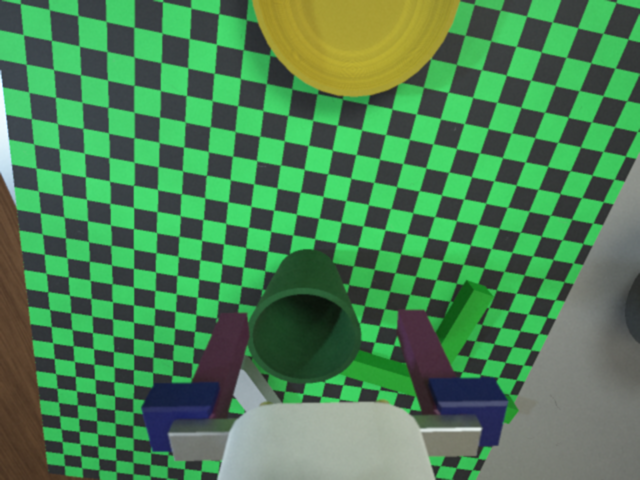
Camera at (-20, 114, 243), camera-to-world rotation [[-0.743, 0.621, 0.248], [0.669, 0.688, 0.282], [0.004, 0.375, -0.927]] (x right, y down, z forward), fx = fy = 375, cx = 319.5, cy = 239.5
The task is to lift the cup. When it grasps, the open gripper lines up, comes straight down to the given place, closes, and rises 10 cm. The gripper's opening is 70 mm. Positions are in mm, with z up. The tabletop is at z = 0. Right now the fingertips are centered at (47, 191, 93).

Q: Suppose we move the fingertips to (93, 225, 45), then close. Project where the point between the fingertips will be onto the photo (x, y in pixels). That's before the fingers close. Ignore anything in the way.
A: (304, 351)

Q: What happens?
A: It slips out as the fingers close.
